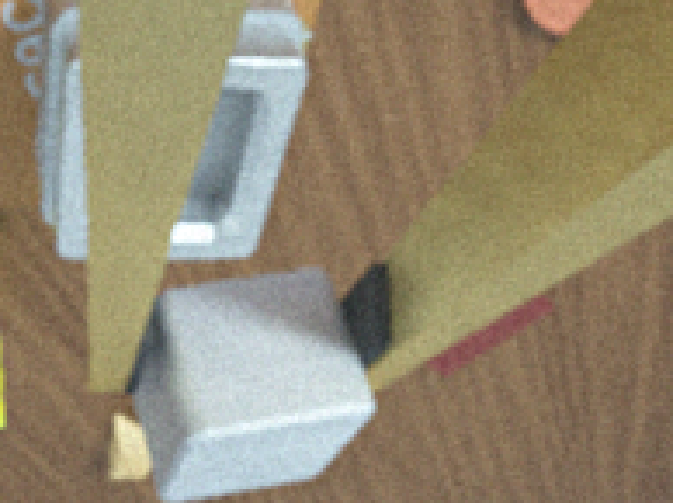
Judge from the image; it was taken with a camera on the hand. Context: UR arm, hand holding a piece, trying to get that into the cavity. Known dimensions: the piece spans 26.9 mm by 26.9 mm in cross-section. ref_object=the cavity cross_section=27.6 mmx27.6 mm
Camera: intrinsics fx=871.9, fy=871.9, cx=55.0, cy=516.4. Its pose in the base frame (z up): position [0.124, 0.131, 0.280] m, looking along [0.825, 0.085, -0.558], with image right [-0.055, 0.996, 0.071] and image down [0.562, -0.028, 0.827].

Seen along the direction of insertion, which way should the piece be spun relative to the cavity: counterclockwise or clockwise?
It should be spun clockwise.
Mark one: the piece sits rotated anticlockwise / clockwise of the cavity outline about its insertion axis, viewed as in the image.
anticlockwise
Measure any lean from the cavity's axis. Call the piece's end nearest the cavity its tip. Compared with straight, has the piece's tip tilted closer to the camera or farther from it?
Closer to the camera.
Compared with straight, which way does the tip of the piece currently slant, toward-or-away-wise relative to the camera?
Toward the camera
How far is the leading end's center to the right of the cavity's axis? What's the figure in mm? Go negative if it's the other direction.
1.7
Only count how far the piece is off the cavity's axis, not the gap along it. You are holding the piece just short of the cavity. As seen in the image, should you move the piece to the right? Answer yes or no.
No
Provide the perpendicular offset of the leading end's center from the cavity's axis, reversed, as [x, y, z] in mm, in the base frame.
[3.2, -0.6, 0.0]
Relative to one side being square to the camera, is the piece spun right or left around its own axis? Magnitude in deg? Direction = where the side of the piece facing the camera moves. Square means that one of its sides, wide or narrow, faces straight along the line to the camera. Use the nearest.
Right, 20.5°
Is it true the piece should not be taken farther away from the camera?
No
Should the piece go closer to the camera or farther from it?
Farther
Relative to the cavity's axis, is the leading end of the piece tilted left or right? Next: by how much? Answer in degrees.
Left, 2.0°
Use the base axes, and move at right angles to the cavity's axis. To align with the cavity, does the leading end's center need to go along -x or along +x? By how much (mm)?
+x, 3.2 mm
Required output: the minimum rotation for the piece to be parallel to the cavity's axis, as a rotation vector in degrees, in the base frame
[8, -16, 0]
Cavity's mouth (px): x=171, y=170
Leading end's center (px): x=221, y=325
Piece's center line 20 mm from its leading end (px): x=255, y=444
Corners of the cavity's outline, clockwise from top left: x=104, y=97, x=263, y=99, x=228, y=232, x=90, y=232
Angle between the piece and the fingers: 80.2°
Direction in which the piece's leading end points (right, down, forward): [-0.20, -0.93, 0.30]
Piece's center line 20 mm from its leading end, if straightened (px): x=246, y=426
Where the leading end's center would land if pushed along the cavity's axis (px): x=177, y=154
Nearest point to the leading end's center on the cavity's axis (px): x=212, y=340
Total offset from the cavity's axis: 3.2 mm
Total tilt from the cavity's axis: 17.6°
